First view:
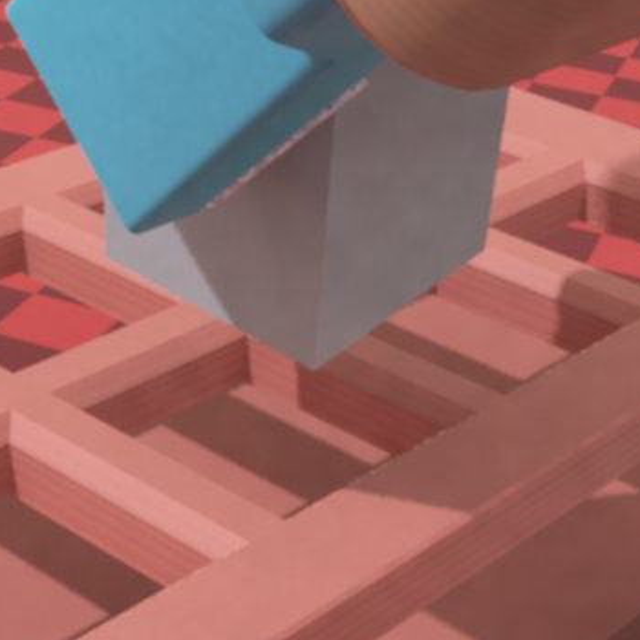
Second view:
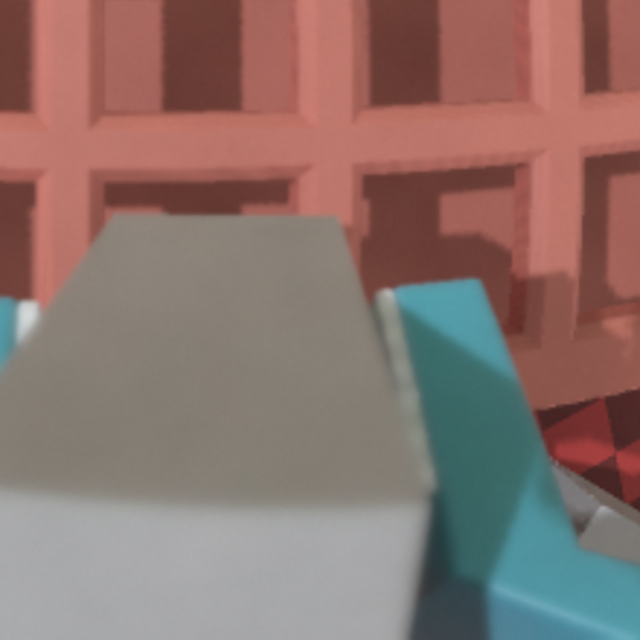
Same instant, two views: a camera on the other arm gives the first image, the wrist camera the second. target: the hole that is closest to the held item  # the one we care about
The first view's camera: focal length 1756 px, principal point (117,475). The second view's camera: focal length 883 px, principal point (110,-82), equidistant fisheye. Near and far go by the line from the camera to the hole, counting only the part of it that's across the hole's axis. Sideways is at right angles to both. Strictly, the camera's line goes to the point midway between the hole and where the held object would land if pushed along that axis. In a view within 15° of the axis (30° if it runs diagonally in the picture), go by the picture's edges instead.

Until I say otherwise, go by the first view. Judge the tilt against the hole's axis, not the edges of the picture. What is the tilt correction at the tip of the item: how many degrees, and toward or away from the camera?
10° toward the camera
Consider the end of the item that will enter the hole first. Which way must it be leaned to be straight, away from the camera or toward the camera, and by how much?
Toward the camera, 10°
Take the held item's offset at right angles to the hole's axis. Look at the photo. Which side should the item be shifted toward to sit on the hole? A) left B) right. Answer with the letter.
A
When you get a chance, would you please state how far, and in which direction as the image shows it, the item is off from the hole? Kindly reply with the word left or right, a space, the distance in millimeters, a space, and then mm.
right 1 mm
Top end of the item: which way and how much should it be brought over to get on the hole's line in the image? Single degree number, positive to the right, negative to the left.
3°
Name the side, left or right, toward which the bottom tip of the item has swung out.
right
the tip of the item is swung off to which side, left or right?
right
